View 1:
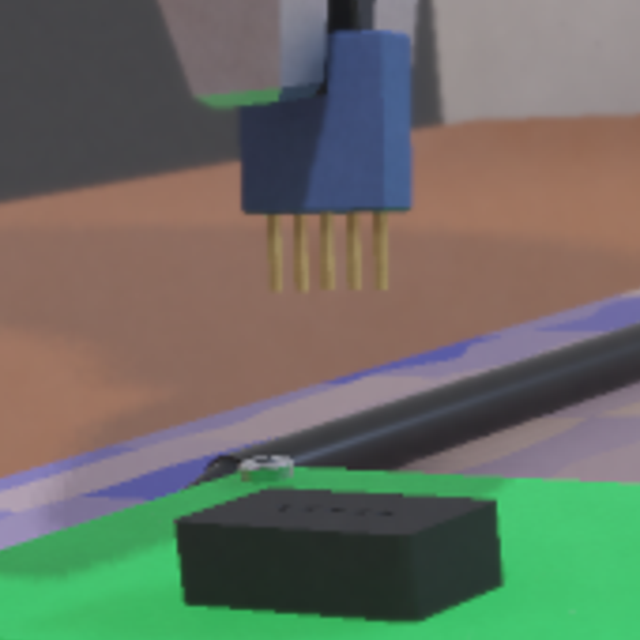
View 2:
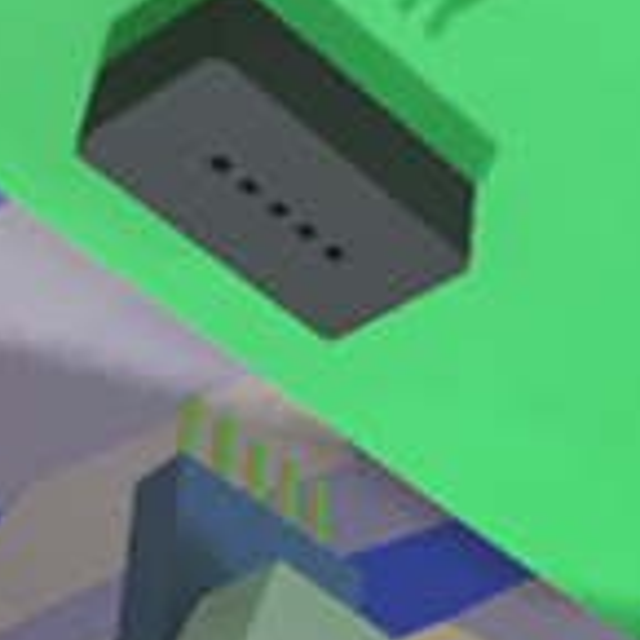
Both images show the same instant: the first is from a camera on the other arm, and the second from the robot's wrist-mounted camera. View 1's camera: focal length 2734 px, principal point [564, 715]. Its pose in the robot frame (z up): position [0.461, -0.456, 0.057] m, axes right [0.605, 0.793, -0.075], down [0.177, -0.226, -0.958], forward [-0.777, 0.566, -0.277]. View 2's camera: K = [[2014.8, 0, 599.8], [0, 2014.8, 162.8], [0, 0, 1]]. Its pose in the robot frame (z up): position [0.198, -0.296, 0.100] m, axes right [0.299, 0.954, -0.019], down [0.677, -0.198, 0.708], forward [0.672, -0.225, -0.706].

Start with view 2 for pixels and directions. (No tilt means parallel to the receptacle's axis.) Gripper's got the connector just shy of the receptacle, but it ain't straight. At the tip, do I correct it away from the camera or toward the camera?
Toward
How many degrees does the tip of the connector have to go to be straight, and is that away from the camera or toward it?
7°, toward the camera
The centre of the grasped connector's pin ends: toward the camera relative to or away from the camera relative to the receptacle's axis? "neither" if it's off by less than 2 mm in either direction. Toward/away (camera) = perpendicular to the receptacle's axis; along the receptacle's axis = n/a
neither
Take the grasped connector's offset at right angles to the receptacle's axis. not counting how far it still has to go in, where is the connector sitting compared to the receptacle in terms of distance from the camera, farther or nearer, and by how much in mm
farther, 0.7 mm
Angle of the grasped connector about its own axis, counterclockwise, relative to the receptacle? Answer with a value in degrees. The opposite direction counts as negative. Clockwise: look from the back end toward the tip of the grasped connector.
0
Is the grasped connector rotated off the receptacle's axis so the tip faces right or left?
Left
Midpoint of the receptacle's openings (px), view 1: [334, 510]
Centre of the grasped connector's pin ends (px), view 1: [327, 290]
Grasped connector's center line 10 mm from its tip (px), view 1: [325, 158]
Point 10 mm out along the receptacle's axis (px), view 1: [321, 384]
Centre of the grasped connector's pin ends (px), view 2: [256, 443]
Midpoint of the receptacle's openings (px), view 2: [277, 210]
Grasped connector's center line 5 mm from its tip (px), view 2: [252, 510]
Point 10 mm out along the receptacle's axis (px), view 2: [254, 332]
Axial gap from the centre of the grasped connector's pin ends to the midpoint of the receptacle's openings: 17.3 mm
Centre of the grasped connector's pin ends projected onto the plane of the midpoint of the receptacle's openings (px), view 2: [294, 221]
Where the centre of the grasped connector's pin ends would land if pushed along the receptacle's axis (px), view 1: [349, 510]
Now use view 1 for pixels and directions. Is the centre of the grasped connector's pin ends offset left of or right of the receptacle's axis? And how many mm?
Right, 1.2 mm
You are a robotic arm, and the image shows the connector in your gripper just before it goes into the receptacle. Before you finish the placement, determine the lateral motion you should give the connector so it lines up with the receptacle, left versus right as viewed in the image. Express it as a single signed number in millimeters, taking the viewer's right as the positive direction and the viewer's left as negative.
-1.2 mm
